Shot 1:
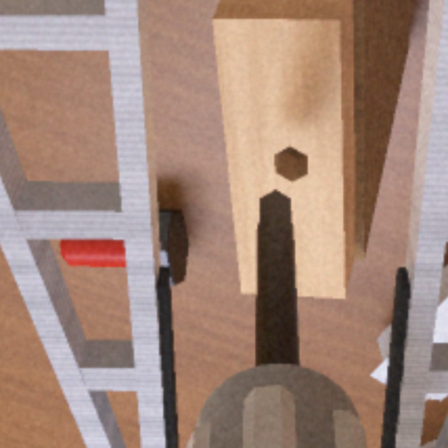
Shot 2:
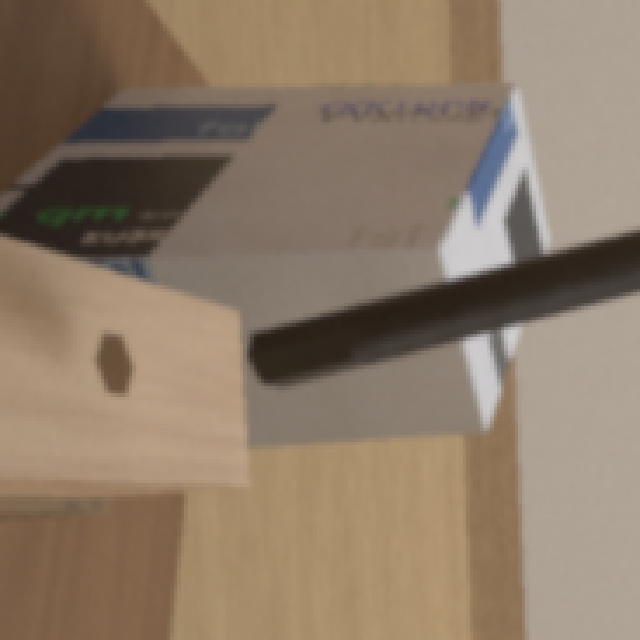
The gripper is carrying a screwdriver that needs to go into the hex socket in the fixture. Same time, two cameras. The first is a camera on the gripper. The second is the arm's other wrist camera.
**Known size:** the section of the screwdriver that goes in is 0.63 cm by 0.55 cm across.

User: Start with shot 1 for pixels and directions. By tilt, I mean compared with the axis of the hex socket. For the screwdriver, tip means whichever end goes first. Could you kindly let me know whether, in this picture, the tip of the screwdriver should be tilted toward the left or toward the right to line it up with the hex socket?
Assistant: The tip should be tilted toward the right.

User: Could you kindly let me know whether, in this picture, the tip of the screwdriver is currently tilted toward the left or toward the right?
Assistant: The tip is tilted toward the left.

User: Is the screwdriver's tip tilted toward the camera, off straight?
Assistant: No.

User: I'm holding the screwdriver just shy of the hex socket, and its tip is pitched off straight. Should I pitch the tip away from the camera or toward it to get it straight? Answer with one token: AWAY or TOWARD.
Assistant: TOWARD

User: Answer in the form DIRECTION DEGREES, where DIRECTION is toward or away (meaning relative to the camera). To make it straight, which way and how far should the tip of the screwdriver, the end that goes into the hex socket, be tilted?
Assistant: toward 14
